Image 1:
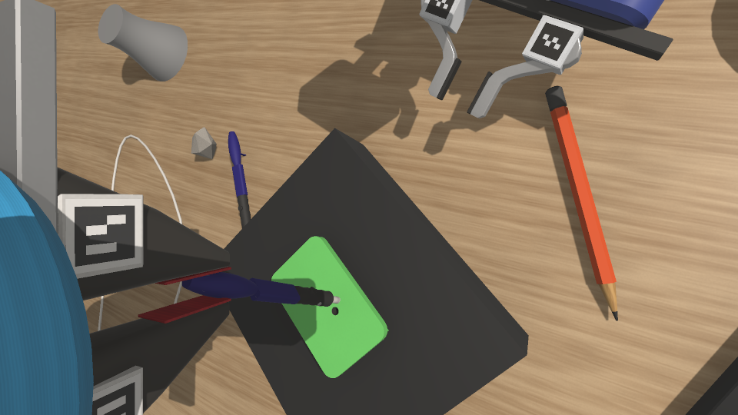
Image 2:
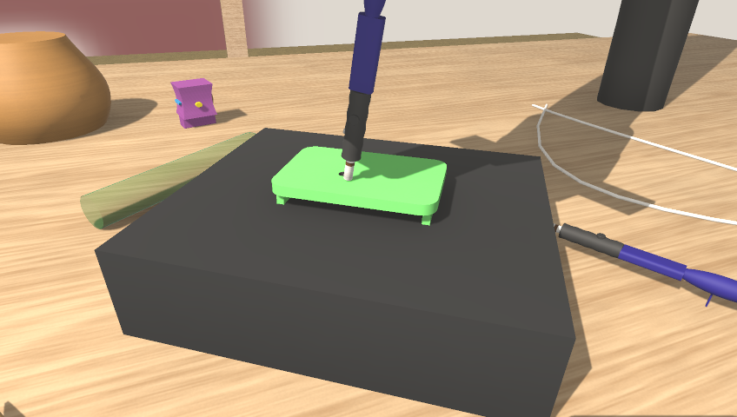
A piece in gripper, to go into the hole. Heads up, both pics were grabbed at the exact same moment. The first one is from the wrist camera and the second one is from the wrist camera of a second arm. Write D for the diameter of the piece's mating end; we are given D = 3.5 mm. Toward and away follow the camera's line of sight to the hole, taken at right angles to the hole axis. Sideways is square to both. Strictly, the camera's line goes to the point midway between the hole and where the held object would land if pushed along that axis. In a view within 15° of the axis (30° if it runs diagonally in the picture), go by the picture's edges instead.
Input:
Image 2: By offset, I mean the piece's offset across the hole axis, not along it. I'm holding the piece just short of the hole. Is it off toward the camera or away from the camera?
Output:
It's off toward the camera.

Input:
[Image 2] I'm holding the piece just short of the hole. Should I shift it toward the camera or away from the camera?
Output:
I should shift it away from the camera.

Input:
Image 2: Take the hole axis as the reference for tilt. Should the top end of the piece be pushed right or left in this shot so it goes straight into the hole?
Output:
Left.

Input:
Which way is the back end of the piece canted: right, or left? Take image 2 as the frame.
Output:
It's canted right.

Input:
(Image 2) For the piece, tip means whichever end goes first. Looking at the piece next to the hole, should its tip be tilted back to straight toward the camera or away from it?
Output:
Its tip should be tilted back toward the camera.

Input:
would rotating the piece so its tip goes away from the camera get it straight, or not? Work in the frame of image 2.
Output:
no

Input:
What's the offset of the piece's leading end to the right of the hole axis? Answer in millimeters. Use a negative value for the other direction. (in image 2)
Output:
+2

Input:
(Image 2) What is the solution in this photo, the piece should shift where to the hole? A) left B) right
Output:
A
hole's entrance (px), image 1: [335, 311]
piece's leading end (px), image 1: [337, 300]
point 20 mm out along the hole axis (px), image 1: [313, 318]
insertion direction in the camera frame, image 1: [0.42, 0.10, 0.90]
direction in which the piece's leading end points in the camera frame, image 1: [0.44, 0.28, 0.85]
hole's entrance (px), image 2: [343, 173]
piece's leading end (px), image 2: [347, 178]
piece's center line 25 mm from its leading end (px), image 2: [356, 120]
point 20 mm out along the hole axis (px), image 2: [343, 126]
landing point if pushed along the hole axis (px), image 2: [347, 180]
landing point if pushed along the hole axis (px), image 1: [338, 299]
